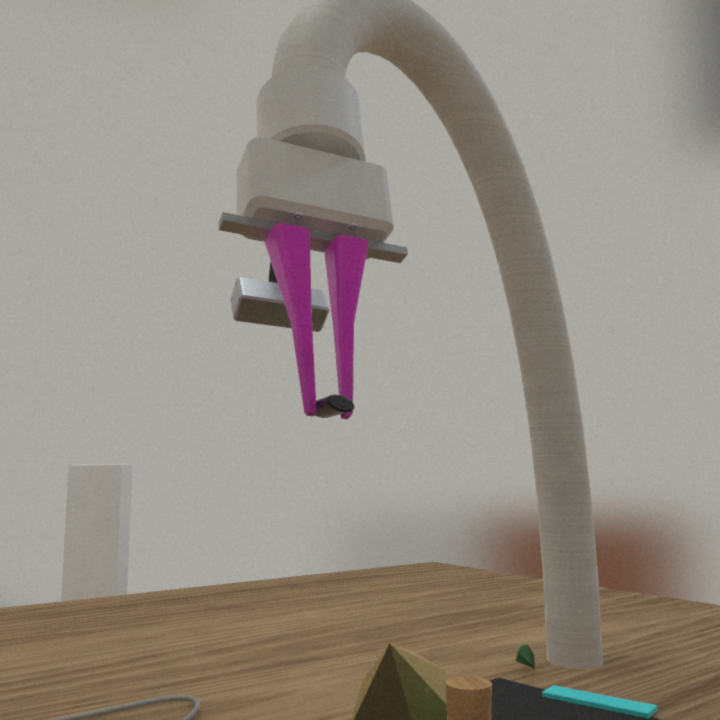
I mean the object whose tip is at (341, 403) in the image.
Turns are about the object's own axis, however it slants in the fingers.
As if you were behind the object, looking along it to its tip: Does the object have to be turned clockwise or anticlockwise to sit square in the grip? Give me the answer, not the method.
clockwise
